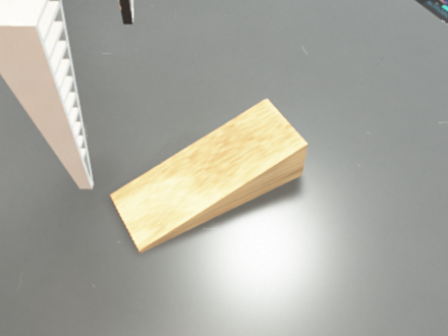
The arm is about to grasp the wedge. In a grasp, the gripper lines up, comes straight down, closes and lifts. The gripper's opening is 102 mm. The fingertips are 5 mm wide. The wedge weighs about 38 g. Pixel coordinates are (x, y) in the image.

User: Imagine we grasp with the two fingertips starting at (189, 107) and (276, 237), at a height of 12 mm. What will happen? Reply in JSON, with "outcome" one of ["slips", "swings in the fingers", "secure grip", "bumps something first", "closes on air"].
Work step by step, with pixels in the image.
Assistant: Way in: clear.
The fingers overlap it by 8 mm from their tips.
Width at the pads: 39 mm
Once gripped, the pads press on it head-on.
Weight: about 38 g
Center of mass: (228, 166), 1 mm horizontally from the middle of where it's gripped
The pads can hold that.
Answer: {"outcome": "secure grip"}
